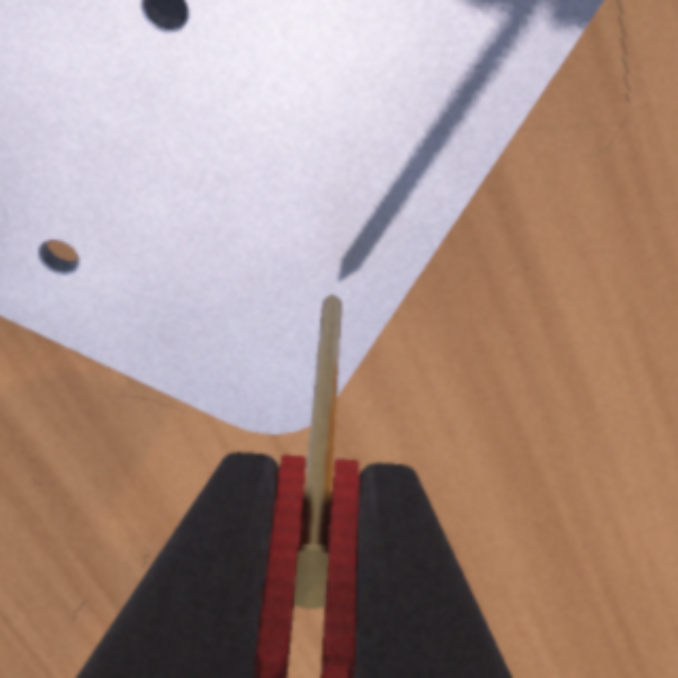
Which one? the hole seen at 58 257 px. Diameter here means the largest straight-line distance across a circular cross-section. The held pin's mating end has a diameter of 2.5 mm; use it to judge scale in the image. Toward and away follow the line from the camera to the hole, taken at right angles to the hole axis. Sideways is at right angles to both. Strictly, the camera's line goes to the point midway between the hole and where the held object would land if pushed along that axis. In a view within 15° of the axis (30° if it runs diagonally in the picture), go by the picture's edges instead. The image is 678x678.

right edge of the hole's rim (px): [77, 265]

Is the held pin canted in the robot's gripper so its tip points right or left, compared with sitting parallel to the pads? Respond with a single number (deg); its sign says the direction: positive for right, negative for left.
0.0
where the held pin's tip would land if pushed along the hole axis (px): [335, 285]

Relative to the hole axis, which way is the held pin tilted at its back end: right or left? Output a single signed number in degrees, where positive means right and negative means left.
1.2
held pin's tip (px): [332, 295]
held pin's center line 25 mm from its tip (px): [327, 372]
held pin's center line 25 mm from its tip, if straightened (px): [292, 431]
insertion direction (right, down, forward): [0.16, -0.69, 0.71]

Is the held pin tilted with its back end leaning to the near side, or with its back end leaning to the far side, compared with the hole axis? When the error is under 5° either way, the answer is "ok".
near side

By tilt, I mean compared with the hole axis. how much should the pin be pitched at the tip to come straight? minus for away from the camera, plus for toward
+20.2°
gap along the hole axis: 2.0 mm
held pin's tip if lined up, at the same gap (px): [53, 266]
